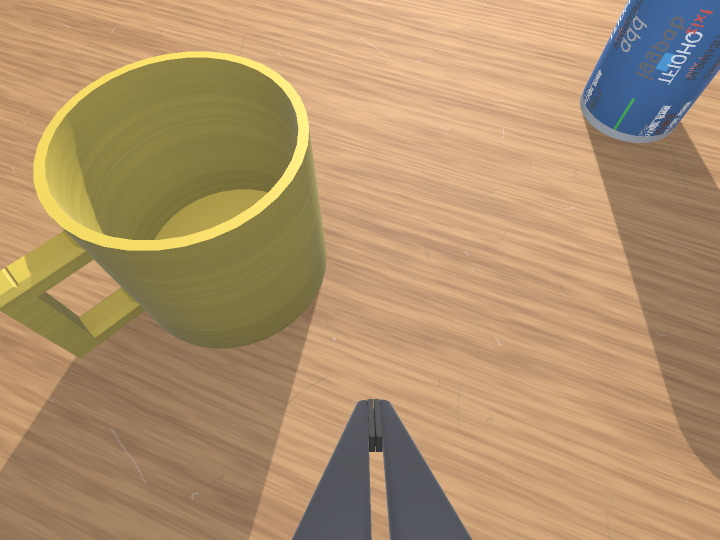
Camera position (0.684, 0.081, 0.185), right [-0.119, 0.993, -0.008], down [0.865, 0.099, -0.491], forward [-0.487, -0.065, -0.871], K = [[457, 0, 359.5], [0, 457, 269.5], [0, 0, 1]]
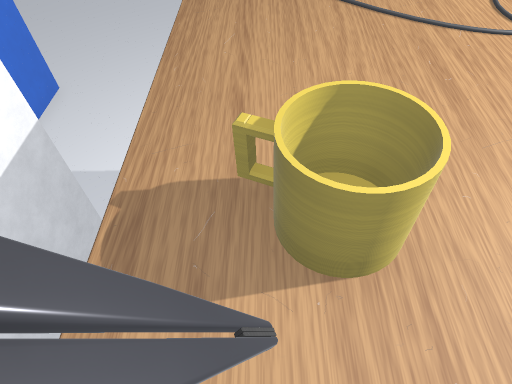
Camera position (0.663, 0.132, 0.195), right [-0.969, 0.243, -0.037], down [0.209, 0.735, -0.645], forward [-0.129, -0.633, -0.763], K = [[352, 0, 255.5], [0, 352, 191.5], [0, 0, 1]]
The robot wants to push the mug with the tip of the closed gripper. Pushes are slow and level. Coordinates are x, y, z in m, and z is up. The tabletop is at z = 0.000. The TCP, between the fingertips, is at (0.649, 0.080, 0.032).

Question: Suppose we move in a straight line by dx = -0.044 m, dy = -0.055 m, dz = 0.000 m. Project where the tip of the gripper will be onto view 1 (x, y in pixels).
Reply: (243, 273)

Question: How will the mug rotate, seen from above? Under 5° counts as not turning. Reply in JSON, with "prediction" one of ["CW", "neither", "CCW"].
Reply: {"prediction": "neither"}
